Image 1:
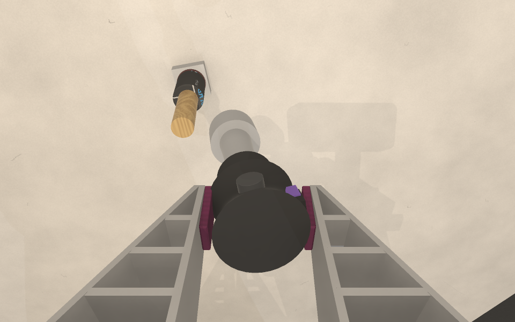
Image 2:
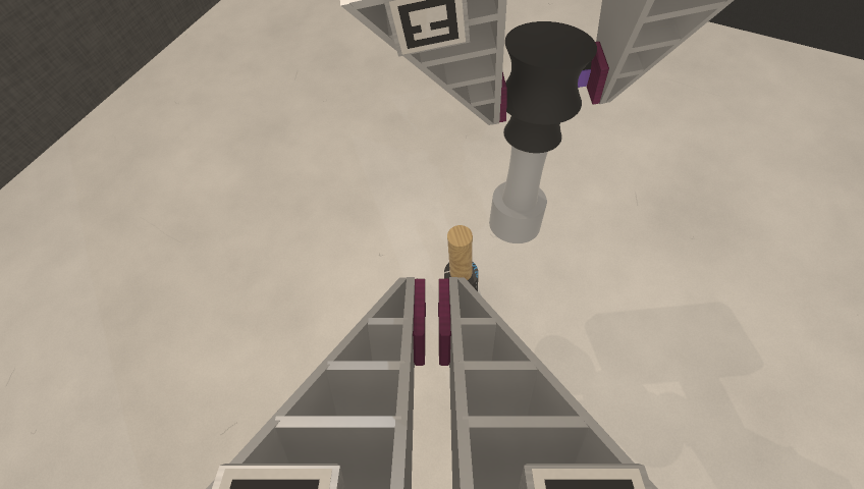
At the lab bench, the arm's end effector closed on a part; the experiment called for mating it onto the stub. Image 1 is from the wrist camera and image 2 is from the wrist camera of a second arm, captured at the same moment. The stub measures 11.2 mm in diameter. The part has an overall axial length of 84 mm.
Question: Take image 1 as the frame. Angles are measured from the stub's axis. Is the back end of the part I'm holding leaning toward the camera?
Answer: Yes.
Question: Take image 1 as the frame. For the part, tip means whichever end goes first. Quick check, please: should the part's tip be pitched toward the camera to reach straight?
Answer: Yes
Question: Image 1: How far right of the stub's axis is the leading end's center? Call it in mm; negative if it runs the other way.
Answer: 24
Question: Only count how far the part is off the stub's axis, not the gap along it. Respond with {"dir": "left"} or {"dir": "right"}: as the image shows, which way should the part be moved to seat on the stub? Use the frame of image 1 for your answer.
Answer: {"dir": "left"}
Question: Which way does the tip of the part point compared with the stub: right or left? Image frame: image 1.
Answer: Left
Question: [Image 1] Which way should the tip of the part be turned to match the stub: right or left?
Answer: Right
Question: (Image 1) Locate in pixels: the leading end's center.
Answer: (232, 131)
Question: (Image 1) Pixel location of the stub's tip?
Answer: (182, 127)
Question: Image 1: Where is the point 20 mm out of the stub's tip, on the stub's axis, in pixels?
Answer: (178, 148)
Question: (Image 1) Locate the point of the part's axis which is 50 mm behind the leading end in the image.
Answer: (246, 178)
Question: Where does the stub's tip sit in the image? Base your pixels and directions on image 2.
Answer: (459, 235)
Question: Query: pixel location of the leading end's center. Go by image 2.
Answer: (514, 224)
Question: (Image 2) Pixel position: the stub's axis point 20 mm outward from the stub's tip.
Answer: (459, 210)
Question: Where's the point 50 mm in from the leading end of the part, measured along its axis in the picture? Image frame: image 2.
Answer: (532, 132)
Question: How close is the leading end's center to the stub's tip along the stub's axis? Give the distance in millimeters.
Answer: 5 mm
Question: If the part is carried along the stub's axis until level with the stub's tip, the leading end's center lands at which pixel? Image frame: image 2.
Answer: (513, 229)
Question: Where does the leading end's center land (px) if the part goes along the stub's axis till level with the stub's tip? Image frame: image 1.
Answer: (231, 127)
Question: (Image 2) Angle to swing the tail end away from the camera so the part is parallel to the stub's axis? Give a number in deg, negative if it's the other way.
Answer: -9
